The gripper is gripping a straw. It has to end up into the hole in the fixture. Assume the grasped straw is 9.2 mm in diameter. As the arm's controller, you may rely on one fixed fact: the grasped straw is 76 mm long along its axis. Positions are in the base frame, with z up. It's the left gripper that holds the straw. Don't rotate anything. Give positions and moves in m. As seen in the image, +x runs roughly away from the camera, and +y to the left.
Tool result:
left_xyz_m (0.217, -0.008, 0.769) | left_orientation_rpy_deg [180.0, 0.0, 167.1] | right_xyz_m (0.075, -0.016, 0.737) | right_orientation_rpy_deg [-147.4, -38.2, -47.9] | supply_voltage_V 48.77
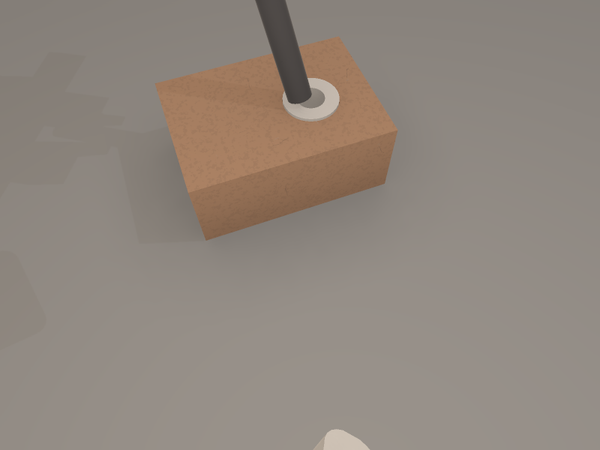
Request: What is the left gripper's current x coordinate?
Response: 0.217 m
